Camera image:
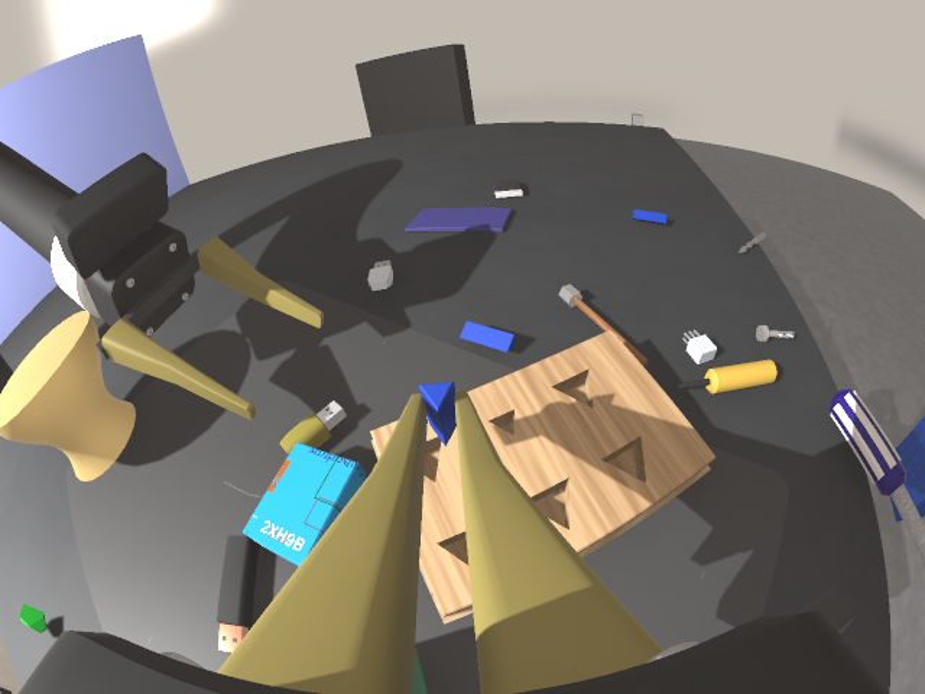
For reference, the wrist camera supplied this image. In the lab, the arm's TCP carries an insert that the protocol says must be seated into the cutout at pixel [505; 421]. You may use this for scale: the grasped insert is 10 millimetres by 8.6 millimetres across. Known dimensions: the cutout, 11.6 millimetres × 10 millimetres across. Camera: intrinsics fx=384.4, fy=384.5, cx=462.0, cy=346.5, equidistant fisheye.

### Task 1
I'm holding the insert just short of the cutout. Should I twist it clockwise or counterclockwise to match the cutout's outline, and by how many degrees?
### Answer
Counterclockwise, 19 degrees.
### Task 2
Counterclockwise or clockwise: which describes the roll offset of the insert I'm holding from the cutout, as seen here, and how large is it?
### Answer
Clockwise, 19°.
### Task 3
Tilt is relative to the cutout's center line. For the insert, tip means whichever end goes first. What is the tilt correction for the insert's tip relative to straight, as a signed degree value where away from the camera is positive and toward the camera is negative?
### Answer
-6°
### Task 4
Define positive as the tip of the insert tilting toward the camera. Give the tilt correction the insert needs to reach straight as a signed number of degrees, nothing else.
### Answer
6
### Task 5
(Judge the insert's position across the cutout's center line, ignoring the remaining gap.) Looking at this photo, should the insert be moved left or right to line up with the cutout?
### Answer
It should be moved right.
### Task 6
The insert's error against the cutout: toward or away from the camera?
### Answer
Toward
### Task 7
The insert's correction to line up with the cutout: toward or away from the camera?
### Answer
Away
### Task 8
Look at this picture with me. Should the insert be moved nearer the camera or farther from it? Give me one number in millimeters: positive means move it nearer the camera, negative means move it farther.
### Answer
-9.8 mm
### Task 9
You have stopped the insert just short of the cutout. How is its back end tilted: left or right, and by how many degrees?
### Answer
Right, 2°
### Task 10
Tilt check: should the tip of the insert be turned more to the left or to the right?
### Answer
right
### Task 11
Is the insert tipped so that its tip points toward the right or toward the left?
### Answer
Its tip points toward the left.
